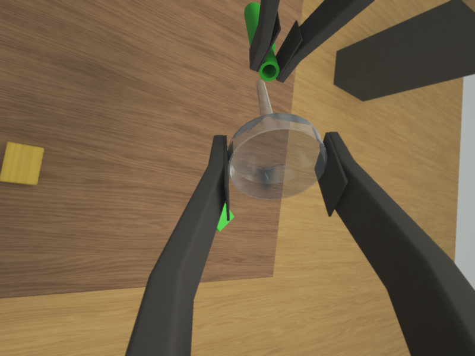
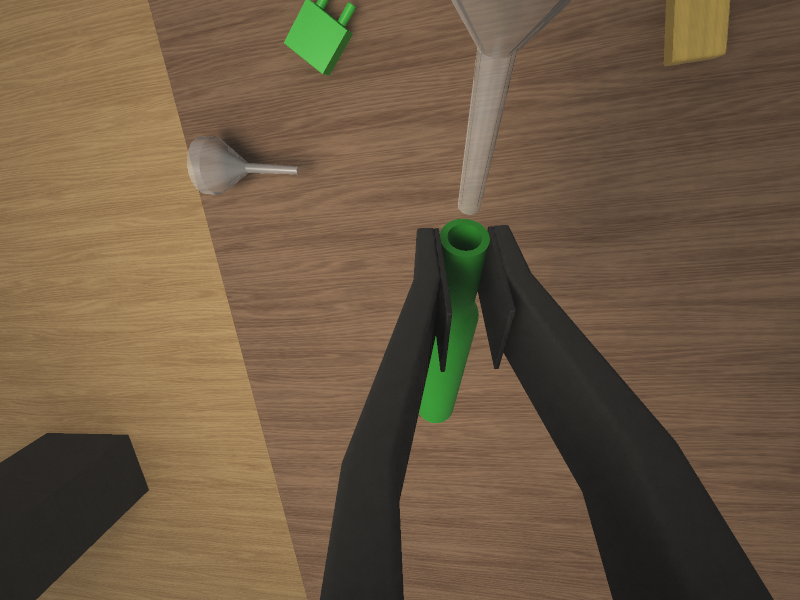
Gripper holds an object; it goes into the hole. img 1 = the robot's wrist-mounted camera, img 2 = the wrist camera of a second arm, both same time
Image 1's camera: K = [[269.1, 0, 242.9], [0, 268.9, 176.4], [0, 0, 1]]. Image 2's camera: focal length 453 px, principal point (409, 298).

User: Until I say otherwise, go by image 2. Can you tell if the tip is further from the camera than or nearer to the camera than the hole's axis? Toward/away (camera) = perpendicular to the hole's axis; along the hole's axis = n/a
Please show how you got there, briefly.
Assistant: Image 2: tip at (469, 206), hole at (464, 237)
Image 1: tip at (260, 84), hole at (269, 71)
Let g be the gap along the axis, d the offset away from image 2's camera, and s the offset to the right in image 2
s ≈ -0.2 mm
In image 2 it looks 8.0 mm out along the axis: 0.66 g + 0.75 d = 8.0
In image 1 it looks -7.6 mm across the axis (right is positive): -0.84 d - 0.54 s = -7.6
Solving: g = 1.7 mm, d = 9.2 mm
Answer: further

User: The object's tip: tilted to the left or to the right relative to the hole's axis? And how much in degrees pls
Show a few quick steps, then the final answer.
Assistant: Tip at (469, 206)
30 mm back along its center line: (487, 101)
If it were straight, that would be at (487, 101)
The difference has a component of 0.6 px to the right
At about 4.94 px/mm, that's 0.6 / 4.94 = 0.1 mm
Its back end leans asin(0.1 / 30) = 0° that way
Answer: 0 degrees
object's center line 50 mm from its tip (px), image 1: (269, 131)
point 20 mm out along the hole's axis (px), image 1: (273, 87)
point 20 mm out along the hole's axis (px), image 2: (475, 175)
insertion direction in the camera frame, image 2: [-0.01, 0.55, 0.84]
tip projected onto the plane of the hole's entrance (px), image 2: (468, 211)
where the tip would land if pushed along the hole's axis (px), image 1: (259, 82)
